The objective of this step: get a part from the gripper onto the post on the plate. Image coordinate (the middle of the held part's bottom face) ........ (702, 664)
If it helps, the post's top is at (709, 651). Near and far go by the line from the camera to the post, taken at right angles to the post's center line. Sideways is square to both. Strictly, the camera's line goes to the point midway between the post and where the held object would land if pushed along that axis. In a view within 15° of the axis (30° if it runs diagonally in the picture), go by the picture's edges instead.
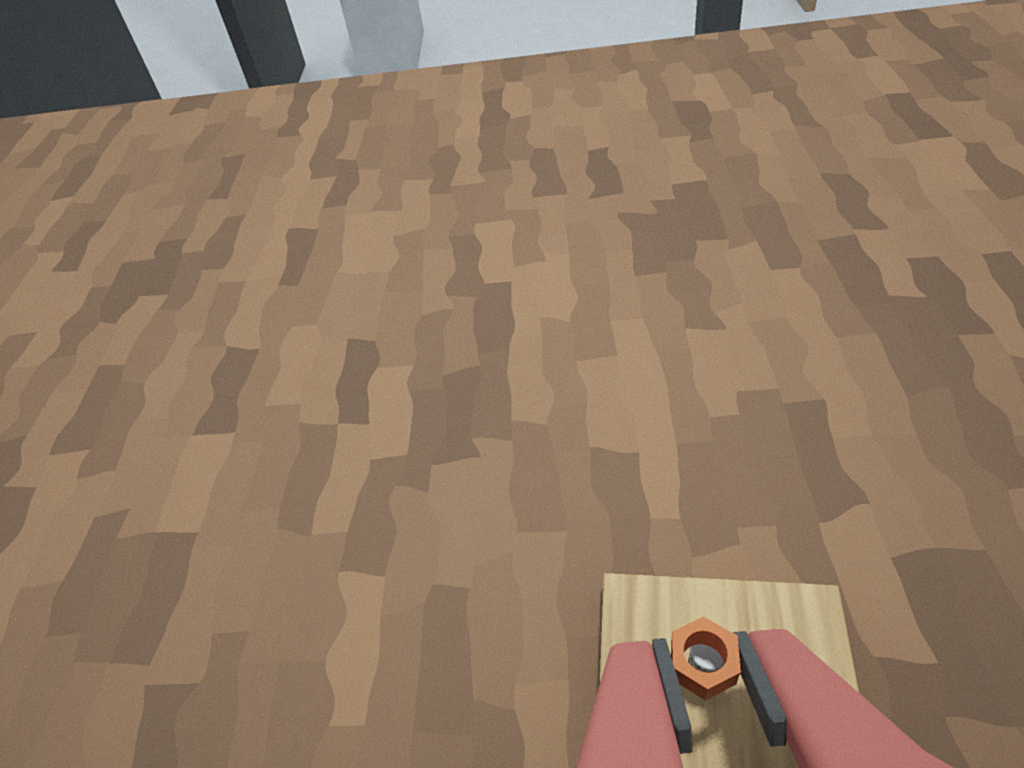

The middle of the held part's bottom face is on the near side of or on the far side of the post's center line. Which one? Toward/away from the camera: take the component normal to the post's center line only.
Near side

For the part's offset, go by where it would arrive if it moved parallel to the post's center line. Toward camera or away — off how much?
3.4 mm toward the camera.

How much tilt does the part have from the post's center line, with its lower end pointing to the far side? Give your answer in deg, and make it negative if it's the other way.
0
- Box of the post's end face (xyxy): [690, 633, 727, 669]
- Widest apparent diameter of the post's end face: 39 px
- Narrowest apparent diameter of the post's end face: 34 px
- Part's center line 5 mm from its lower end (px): (705, 651)
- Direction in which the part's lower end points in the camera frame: [0.11, 0.67, 0.73]
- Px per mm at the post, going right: 6.6
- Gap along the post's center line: 2.1 mm
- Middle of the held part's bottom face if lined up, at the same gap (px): (710, 645)
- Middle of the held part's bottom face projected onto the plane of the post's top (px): (701, 670)
